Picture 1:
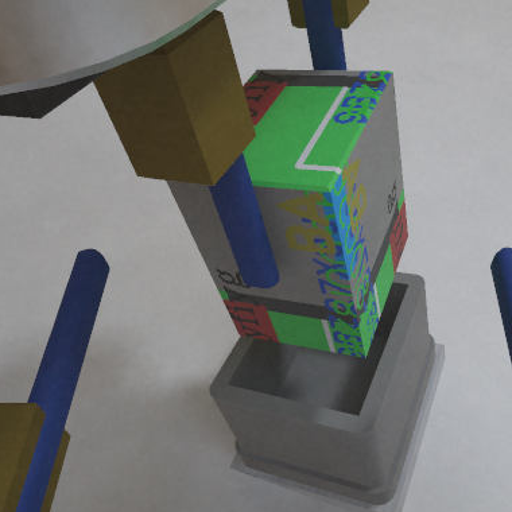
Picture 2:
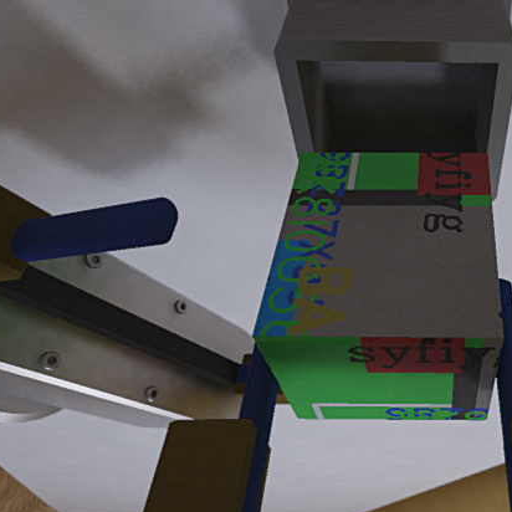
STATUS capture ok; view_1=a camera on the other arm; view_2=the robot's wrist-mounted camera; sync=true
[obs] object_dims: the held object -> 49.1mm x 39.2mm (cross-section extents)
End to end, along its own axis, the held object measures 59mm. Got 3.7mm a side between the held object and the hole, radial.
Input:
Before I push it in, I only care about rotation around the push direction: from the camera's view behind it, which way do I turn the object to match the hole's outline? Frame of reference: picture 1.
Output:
Clockwise
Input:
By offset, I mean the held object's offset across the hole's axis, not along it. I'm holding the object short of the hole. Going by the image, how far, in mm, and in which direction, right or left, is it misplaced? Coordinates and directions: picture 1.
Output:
6.0 mm, right
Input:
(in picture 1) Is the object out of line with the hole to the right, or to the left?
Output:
right
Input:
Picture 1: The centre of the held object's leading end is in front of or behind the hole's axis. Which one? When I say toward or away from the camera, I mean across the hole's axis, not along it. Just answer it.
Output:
in front
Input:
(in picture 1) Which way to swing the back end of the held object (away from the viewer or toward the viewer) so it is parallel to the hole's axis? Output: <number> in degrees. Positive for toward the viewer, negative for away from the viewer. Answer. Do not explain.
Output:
-2
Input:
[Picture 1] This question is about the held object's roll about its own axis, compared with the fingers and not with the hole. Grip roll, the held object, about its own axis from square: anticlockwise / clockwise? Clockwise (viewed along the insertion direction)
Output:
anticlockwise
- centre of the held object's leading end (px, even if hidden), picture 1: (328, 284)
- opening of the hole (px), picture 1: (322, 331)
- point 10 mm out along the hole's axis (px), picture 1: (317, 312)
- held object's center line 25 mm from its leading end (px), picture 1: (313, 224)
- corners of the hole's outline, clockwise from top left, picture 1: (295, 268), (408, 284), (358, 416), (227, 384)
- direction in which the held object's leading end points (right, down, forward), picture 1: [0.14, 0.69, 0.71]
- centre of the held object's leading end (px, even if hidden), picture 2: (399, 206)
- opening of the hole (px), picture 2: (400, 134)
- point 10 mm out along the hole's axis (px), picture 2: (399, 154)
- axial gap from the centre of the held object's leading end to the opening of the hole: 25.2 mm
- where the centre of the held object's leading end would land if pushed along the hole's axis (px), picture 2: (400, 154)
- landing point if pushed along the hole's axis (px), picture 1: (341, 335)
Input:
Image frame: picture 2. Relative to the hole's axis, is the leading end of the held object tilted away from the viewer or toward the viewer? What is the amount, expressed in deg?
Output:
toward, 1 deg
